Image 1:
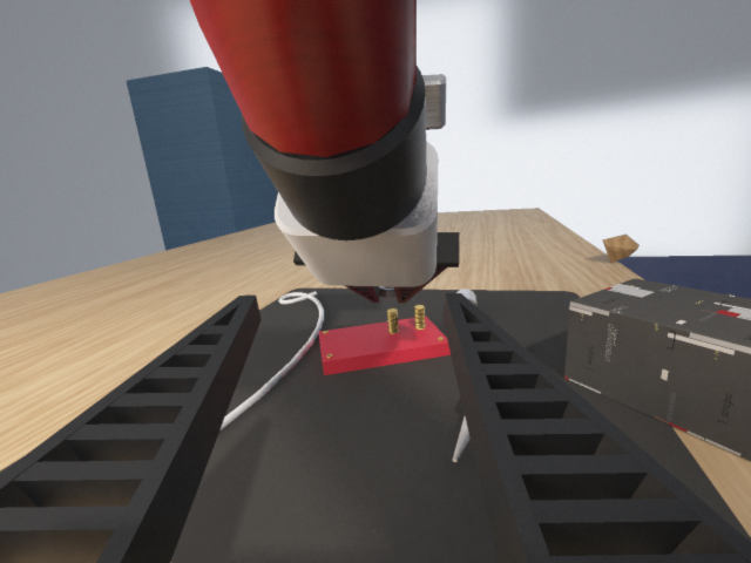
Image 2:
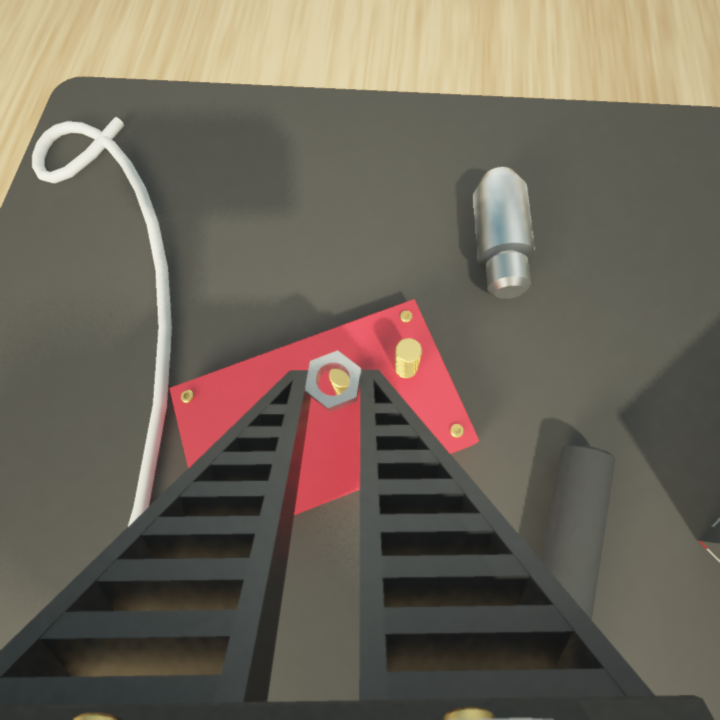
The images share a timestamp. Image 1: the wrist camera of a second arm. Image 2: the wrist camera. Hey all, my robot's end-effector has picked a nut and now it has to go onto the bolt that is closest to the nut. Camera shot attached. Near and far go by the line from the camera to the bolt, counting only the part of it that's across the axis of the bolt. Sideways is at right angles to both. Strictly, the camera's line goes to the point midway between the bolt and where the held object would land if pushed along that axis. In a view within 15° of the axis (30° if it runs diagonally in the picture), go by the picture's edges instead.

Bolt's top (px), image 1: (392, 310)
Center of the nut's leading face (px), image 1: (389, 295)
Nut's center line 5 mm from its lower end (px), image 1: (389, 288)
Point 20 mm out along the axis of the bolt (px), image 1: (390, 285)
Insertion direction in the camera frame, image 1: [0.07, 0.96, 0.28]
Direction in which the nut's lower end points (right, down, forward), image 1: [0.03, 0.94, 0.33]
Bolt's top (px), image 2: (342, 374)
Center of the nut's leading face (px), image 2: (334, 384)
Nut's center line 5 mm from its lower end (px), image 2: (333, 380)
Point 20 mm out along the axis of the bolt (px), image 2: (334, 352)
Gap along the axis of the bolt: 14.5 mm
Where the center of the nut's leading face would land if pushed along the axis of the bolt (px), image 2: (340, 397)
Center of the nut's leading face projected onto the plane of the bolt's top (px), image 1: (390, 313)
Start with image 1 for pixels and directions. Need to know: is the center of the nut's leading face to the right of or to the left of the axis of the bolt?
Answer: Left
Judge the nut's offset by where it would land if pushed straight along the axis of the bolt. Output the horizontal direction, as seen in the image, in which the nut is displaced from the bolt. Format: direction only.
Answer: left
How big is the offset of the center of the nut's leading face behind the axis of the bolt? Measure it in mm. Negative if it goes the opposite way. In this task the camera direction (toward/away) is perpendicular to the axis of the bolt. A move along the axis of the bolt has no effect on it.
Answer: -6.8
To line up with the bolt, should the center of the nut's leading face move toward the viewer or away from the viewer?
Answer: Away
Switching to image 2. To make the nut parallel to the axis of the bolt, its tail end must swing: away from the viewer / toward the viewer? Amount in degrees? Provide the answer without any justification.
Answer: 3 deg away
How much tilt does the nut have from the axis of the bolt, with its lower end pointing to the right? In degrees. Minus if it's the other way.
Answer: -2
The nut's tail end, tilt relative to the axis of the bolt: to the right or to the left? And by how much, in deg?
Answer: 2 deg right
